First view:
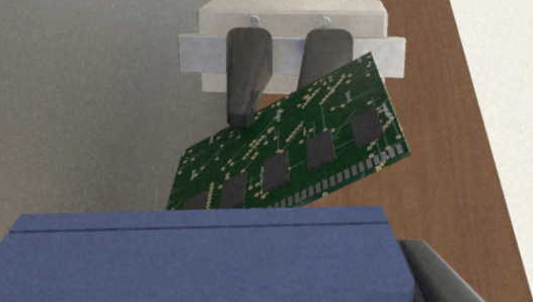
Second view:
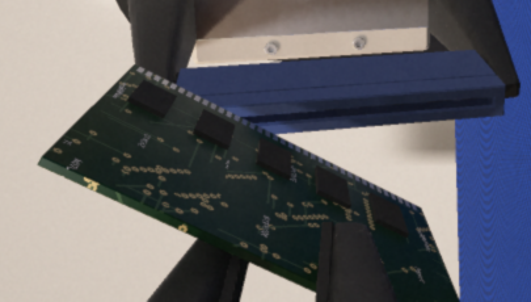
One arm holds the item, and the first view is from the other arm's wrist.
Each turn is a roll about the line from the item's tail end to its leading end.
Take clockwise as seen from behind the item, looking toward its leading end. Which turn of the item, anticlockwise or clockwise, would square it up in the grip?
anticlockwise

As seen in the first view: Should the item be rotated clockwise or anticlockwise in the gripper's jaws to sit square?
clockwise

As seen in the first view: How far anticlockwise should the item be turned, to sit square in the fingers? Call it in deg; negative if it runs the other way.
-30

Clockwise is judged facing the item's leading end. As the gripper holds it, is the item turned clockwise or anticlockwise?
anticlockwise
